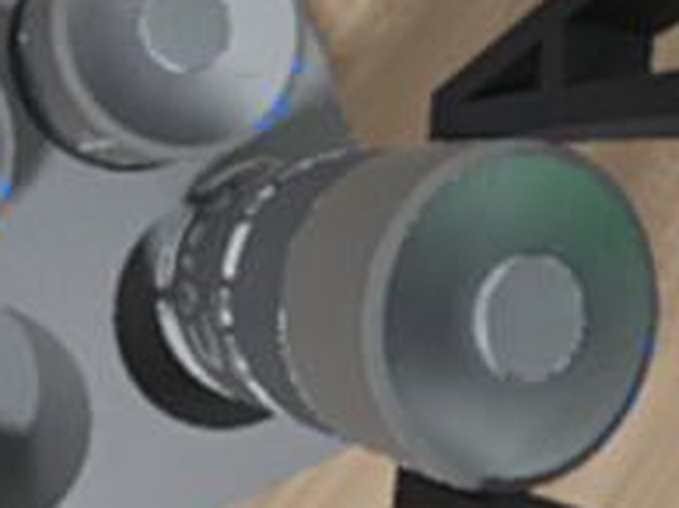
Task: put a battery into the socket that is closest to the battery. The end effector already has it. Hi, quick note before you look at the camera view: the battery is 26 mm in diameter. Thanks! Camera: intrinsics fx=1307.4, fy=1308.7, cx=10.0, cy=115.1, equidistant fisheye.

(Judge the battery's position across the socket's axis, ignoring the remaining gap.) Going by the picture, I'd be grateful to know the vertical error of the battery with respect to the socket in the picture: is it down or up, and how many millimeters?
Up, 4 mm
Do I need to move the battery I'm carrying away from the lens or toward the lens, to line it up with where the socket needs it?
I need to move it toward the lens.
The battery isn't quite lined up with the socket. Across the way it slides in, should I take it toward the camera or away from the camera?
toward
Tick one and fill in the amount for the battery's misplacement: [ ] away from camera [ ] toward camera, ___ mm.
Away from camera, 1 mm
